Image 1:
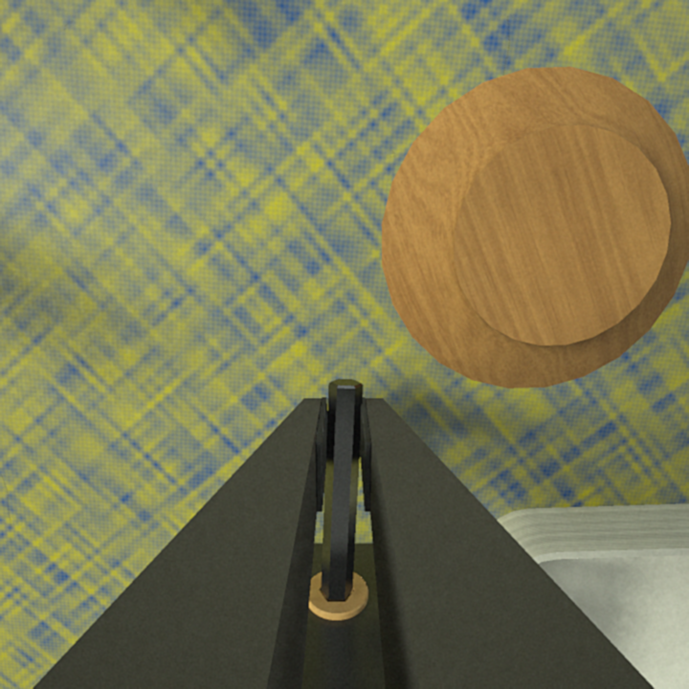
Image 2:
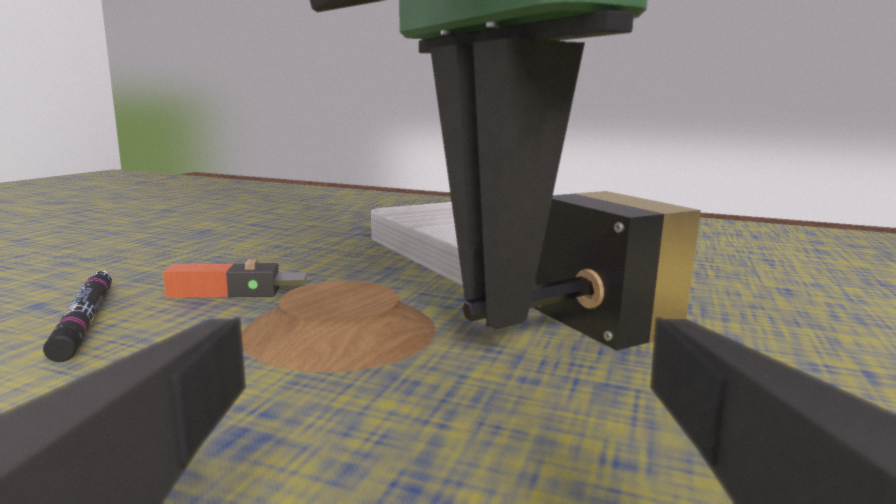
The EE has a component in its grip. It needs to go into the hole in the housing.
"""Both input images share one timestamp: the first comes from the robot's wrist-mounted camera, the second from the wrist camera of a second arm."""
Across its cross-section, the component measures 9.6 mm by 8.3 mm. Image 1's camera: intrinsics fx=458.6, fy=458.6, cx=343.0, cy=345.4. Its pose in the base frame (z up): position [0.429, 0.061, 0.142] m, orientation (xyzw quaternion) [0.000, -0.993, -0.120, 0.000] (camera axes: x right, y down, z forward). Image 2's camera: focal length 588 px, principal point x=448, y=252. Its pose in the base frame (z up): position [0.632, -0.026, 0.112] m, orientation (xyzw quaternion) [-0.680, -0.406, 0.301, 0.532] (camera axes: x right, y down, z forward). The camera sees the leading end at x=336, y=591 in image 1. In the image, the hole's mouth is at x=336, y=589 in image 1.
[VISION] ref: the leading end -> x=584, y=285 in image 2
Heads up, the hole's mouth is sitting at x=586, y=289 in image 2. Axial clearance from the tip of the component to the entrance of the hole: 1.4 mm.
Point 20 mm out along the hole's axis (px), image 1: x=336, y=532
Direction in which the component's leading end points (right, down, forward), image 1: [-0.04, 0.98, 0.18]
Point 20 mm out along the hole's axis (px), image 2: x=554, y=295
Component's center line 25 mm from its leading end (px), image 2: x=541, y=294
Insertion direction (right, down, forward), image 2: [0.87, -0.11, 0.48]
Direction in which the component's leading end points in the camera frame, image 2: [0.89, -0.15, 0.43]
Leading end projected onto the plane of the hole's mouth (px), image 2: x=587, y=284
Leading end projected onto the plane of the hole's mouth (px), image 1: x=336, y=595
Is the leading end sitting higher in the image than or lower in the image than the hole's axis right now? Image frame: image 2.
Higher
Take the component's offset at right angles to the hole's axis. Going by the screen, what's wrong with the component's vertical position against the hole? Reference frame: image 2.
It's high
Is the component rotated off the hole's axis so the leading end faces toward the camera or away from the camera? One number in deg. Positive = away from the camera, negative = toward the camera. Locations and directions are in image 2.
-4
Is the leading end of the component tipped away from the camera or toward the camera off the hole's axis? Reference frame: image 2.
Toward
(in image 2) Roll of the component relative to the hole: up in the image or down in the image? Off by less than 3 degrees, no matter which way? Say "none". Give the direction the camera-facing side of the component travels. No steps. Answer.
none
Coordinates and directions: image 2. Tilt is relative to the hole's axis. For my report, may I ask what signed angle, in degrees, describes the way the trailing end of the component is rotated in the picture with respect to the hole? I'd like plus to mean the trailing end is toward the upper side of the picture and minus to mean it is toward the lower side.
-2°
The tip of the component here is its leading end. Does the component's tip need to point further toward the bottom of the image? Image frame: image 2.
Yes
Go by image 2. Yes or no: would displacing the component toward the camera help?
No
